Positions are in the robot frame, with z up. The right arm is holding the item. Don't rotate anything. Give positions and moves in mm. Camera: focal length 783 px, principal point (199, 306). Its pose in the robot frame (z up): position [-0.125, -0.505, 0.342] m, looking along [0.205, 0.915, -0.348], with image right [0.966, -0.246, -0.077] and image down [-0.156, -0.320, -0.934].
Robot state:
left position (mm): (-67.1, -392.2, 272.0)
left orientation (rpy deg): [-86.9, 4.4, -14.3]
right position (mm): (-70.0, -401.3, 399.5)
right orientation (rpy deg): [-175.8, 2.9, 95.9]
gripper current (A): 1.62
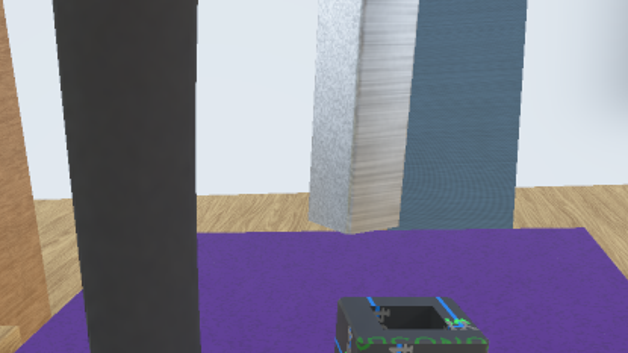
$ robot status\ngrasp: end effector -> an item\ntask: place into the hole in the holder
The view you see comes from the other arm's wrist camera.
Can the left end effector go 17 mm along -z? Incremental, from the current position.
(0.0, 0.0, -17.0)
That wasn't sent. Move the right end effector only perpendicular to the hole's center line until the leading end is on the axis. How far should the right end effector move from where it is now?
(9.8, -2.0, -0.8)
